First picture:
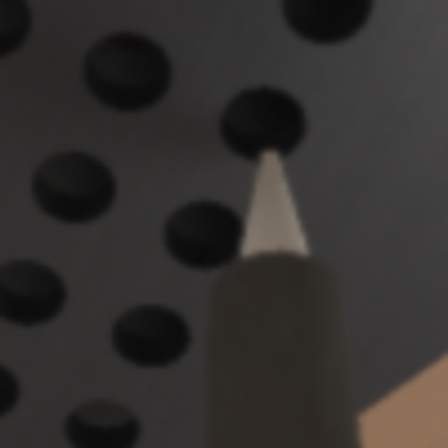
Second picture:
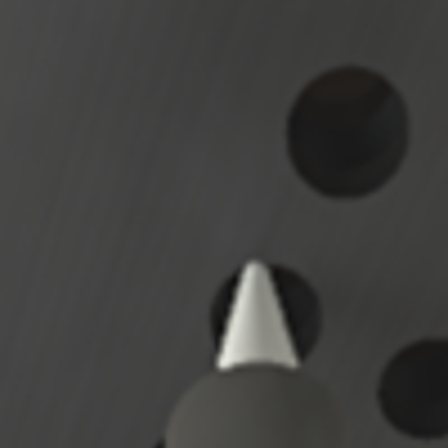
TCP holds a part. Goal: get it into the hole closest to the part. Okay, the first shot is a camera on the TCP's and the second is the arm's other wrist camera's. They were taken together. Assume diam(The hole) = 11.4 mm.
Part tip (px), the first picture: (269, 157)
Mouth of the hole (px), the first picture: (263, 125)
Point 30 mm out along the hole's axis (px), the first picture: (270, 259)
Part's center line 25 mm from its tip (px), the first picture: (274, 269)
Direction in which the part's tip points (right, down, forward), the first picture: [0.00, -0.54, 0.84]
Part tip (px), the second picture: (256, 273)
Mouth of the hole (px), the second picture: (266, 320)
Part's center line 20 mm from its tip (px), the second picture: (258, 376)
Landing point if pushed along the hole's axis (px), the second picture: (256, 272)
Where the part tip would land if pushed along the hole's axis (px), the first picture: (269, 157)
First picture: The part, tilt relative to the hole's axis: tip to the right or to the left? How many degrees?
0°
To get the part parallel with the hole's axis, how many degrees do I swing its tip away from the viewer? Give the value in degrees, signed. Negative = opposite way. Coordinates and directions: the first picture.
0
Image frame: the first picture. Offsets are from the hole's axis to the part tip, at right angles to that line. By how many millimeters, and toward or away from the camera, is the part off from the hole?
4.9 mm away from the camera.
